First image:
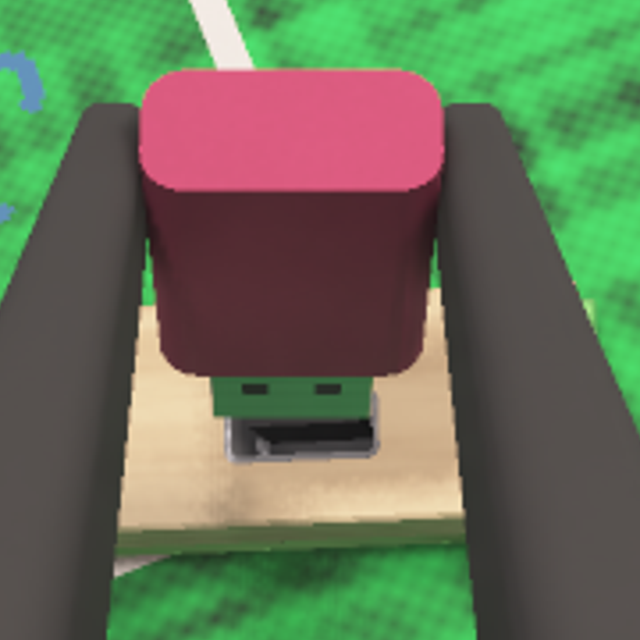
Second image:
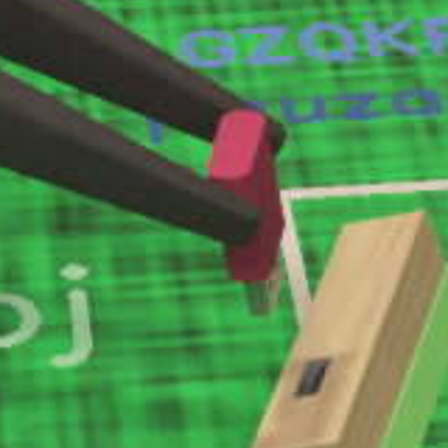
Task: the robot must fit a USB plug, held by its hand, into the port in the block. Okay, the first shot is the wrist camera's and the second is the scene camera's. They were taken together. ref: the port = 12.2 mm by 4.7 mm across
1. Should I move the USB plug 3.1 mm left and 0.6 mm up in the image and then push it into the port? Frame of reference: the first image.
No. Swing the USB plug's back end 10° left and 15° down in the image, pivoting on its tip. Then make that move, and slide it straight in.
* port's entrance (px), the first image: [301, 425]
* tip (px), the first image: [291, 391]
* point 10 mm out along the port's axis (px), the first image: [280, 408]
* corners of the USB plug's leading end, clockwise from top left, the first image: [213, 363], [369, 363], [371, 419], [211, 419]
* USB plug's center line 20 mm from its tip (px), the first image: [291, 272]
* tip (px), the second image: [266, 295]
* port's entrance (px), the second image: [312, 377]
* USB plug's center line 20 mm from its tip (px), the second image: [251, 220]
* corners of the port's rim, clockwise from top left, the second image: [309, 361], [330, 358], [316, 393], [294, 397]
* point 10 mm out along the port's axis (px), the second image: [295, 337]
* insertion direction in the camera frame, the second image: [0.35, 0.82, 0.45]
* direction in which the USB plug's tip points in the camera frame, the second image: [0.15, 0.73, 0.67]
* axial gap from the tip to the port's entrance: 22.4 mm
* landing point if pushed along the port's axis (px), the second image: [306, 386]
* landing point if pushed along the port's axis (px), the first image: [337, 431]
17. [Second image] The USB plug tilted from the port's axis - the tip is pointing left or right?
left
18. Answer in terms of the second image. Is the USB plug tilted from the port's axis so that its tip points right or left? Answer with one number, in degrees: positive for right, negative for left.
-9
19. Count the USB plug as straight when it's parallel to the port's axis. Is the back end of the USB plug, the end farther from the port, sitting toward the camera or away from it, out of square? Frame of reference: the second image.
Toward the camera
